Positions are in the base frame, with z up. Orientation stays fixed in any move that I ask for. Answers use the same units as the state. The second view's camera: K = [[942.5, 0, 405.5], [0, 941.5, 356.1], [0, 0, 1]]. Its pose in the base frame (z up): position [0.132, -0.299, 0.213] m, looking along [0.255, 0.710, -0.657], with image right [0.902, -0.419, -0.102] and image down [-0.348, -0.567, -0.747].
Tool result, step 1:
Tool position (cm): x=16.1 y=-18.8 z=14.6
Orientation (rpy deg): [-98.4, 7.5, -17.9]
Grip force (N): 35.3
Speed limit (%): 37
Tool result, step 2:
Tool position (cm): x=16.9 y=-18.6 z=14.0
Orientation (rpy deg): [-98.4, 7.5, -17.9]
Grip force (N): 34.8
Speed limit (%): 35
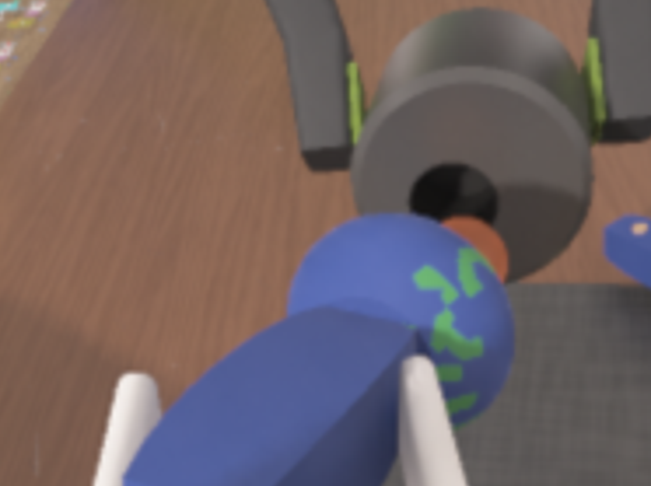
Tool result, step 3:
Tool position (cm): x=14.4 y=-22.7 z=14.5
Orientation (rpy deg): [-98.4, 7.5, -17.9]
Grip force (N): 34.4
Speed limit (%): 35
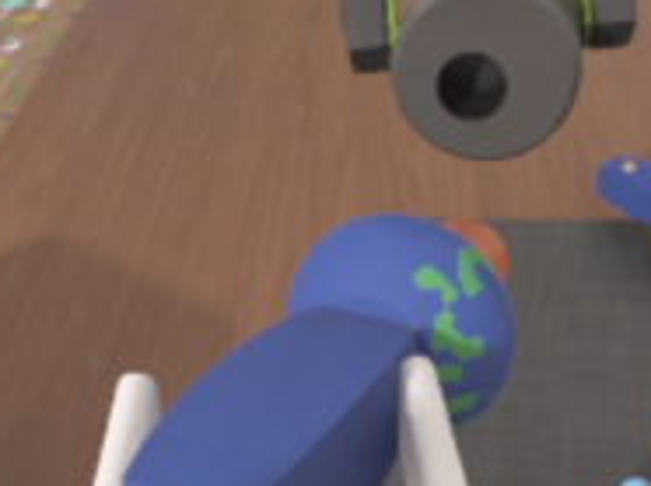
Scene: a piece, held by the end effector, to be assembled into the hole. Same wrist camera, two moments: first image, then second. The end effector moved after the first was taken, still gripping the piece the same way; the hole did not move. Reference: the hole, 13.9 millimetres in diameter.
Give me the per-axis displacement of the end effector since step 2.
x=-2.5 y=-4.1 z=0.5
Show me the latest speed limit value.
35%
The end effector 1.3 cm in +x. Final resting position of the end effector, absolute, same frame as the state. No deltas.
x=15.7 y=-22.7 z=14.5
